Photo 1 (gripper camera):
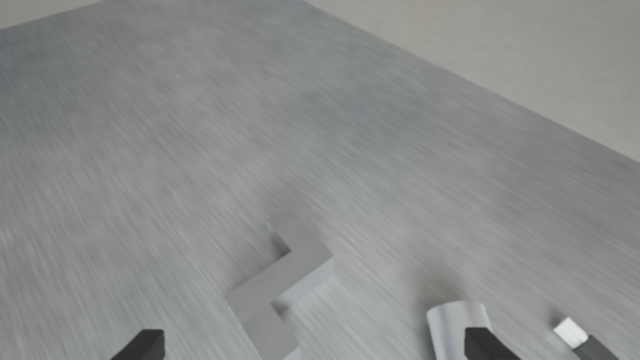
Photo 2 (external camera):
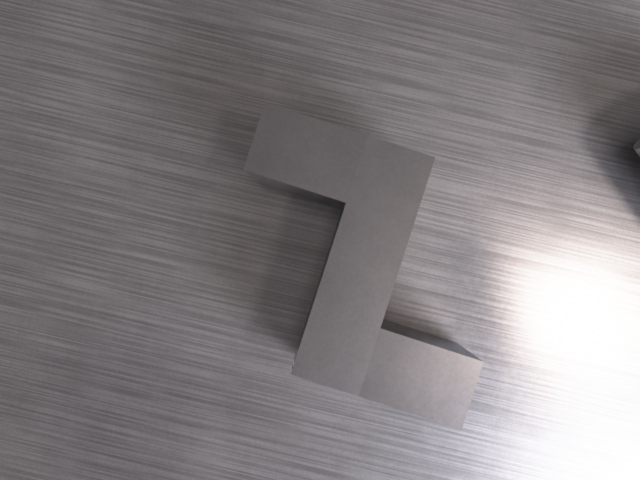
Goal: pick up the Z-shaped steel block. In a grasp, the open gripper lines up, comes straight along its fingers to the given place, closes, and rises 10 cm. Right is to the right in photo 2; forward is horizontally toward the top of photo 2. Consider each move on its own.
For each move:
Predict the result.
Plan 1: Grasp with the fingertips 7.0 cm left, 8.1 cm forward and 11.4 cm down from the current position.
It swings in the fingers, since they grip too far from its center of mass.
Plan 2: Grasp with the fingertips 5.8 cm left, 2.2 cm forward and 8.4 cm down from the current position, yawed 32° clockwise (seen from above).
The fingers miss it, and close on air.
